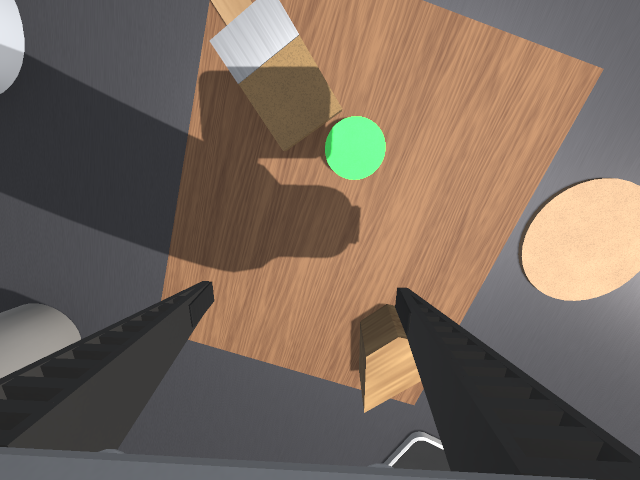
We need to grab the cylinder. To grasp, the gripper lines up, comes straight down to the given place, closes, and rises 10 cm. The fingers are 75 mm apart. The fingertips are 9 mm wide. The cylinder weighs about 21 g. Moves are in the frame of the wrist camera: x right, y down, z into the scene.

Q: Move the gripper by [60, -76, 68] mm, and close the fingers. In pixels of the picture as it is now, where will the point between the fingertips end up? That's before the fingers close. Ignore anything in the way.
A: [401, 156]

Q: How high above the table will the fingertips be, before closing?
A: 2 mm

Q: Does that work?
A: No.
